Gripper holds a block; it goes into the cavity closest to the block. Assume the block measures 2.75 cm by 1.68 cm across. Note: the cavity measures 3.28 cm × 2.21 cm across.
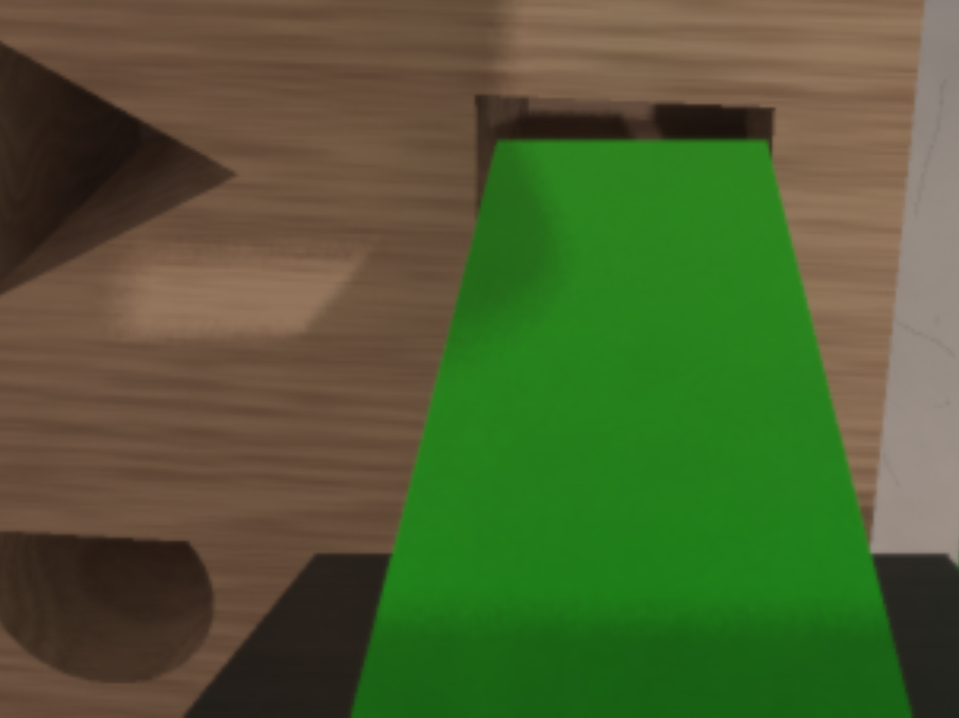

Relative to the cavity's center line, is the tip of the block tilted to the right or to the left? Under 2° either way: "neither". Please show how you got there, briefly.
Tip at (631, 211)
50 mm back along its center line: (631, 584)
If it were straight, that would be at (596, 581)
The difference has a component of 35.5 px to the right
At about 15.46 px/mm, that's 35.5 / 15.46 = 2.3 mm
Its rear end leans asin(2.3 / 50) = 3° that way, so its tip points to the left
Final answer: Left
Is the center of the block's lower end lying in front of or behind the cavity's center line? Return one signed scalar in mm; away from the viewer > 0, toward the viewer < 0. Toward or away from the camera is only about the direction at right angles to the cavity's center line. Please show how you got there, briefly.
Tip at (631, 211), cavity at (621, 192)
Gap along the axis ≈ 8.3 mm
Pushed straight in, it lands at (635, 175)
Its miss has a component of 17.7 px toward the viewer
Scale that way ≈ 8.13 px/mm
Offset = 17.7 / 8.13 = 2.2 mm
Final answer: -2.2
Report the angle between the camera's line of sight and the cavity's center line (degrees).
27
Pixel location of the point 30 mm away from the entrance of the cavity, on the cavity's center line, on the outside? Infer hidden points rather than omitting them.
(603, 350)
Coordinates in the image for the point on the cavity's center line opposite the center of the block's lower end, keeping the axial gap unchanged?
(617, 228)
